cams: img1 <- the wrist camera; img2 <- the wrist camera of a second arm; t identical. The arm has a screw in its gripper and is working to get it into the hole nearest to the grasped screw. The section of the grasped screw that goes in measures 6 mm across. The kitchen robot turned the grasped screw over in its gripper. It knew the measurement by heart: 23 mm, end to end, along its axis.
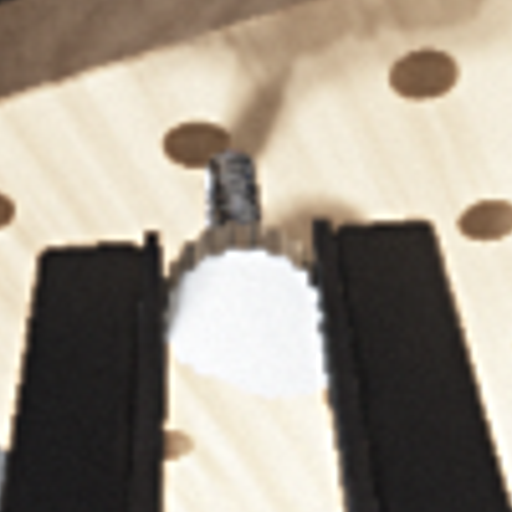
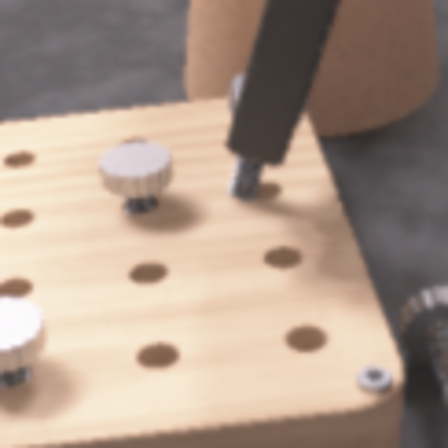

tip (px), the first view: [230, 173]
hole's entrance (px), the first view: [197, 144]
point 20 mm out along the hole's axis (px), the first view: [199, 306]
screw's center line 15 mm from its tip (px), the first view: [237, 260]
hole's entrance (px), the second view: [264, 190]
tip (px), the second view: [242, 193]
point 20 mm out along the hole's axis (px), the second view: [260, 97]
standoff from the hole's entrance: 0.8 mm
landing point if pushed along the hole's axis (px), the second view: [242, 197]
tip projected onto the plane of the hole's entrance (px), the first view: [230, 167]

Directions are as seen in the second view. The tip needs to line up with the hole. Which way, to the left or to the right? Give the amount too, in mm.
4.4 mm right

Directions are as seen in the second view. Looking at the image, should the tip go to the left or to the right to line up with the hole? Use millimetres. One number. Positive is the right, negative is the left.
4.4

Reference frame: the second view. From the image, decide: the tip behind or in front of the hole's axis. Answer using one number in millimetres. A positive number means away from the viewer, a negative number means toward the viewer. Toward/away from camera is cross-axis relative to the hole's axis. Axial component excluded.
-2.4

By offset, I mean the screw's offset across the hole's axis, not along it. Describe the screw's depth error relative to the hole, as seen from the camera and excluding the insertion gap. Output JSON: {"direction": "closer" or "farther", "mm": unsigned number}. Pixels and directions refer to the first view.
{"direction": "farther", "mm": 3.7}

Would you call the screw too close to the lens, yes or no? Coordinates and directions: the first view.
No
